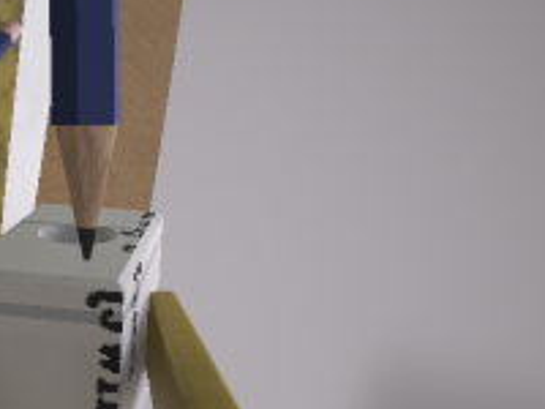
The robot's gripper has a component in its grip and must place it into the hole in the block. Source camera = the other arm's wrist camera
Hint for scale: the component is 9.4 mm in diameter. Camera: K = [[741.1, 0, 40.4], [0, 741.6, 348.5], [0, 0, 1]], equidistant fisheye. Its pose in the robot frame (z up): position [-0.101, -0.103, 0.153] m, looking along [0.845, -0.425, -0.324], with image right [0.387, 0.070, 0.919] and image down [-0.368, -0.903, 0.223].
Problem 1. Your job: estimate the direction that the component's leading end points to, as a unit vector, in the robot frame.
[-0.09, -0.99, 0.13]
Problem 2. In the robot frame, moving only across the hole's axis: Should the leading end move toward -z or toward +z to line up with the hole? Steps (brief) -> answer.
Move to the right ≈ -1.4 mm, along [0.33, 0.07, 0.94]
Move away from the viewer ≈ 22.1 mm, along [0.94, -0.02, -0.33]
z: -1.4 × 0.94 + 22.1 × -0.33 = -8.6 mm
Answer: -z
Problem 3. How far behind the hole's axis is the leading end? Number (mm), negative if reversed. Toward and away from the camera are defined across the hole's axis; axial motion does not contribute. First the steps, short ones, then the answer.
Leading end at (86, 259), hole at (78, 233)
Gap along the axis ≈ 2.3 mm
Pushed straight in, it lands at (86, 276)
Its miss has a component of 41.9 px toward the viewer
Scale that way ≈ 1.89 px/mm
Offset = 41.9 / 1.89 = 22.2 mm
Answer: -22.2
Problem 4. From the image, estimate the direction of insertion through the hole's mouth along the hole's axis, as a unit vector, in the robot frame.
[0.00, -1.00, 0.07]
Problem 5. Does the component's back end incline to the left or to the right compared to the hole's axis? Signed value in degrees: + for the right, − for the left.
-1
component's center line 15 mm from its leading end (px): (86, 145)
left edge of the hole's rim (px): (42, 232)
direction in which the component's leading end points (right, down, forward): [0.01, 0.95, 0.30]
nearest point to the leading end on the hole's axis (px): (78, 219)
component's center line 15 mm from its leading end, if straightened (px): (89, 146)
